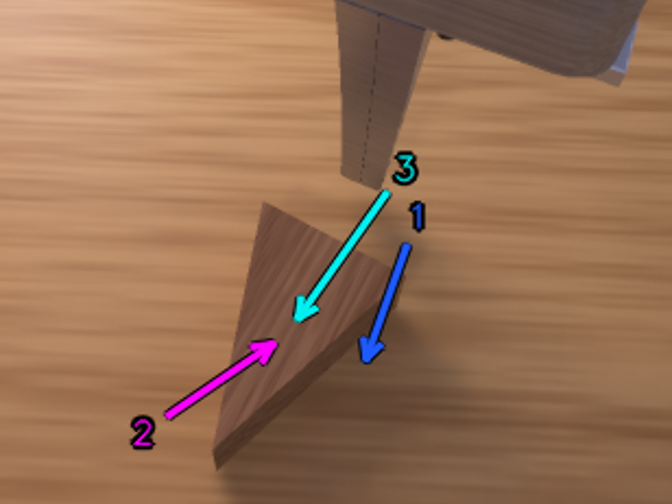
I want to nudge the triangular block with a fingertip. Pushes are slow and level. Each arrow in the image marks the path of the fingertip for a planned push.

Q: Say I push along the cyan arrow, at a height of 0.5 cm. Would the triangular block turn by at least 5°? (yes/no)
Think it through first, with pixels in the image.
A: The push goes from [386, 193] to [298, 317].
In the image, it goes mostly down.
The center of mass is at [295, 315]. Projected to the push's height, it's at [295, 323].
The push's line passes through the center of mass.
Pushing down, through the center of mass, slides it with almost no turn.
Answer: no
